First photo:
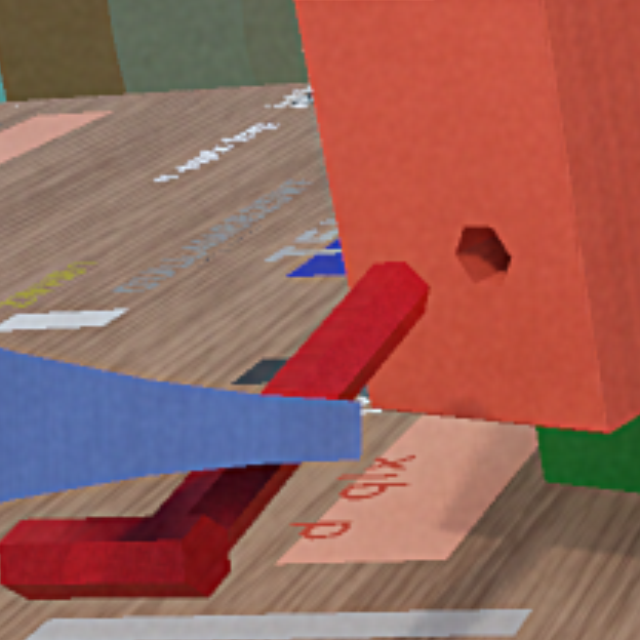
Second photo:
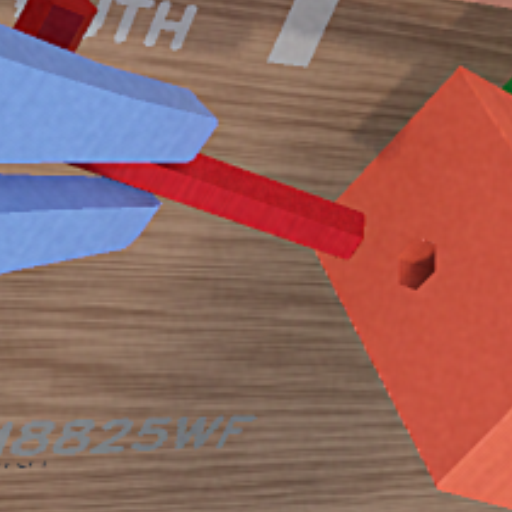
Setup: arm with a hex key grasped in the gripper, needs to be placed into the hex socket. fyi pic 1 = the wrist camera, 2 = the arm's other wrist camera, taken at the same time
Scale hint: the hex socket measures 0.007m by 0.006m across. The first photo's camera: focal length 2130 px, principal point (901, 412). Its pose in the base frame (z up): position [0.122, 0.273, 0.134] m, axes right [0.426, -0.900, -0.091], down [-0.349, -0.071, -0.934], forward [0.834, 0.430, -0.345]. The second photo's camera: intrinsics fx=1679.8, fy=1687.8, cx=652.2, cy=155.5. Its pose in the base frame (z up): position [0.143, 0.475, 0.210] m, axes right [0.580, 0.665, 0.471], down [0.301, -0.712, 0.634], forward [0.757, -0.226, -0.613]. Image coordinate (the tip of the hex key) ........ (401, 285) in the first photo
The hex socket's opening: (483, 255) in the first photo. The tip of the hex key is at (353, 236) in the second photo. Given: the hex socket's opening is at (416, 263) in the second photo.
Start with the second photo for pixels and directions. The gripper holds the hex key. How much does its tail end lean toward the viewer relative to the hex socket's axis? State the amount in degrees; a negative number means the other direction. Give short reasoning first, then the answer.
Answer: If it were straight, the hex key would be seen about 48° from end-on
It's seen about 65° from end-on
Its tail end leans 65 - 48 = 17° away from the viewer, so its leading end points toward the viewer
Answer: -17
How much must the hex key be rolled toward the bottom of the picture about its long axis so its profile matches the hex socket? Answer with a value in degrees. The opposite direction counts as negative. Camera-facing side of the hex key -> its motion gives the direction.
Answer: 2
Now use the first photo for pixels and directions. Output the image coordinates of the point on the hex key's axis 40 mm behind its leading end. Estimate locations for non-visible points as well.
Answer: (178, 548)
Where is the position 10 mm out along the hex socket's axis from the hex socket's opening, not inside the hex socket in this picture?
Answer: (417, 286)
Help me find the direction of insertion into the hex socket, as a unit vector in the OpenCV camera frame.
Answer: [0.45, -0.35, 0.82]
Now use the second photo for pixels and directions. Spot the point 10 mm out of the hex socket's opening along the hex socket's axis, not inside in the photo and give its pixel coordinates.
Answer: (359, 239)
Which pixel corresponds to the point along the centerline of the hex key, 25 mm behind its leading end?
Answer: (151, 164)
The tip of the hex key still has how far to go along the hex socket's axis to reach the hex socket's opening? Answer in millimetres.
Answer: 11.7 mm
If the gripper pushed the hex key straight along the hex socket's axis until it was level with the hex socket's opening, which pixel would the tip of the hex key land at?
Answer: (420, 264)
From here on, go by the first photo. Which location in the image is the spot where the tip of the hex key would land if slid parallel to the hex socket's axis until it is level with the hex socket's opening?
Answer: (478, 250)
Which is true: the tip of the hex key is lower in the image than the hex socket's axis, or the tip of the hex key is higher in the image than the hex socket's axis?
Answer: higher
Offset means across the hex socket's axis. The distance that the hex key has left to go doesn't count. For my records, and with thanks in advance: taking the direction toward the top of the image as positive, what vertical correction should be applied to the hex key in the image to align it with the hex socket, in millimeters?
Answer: -0.7 mm
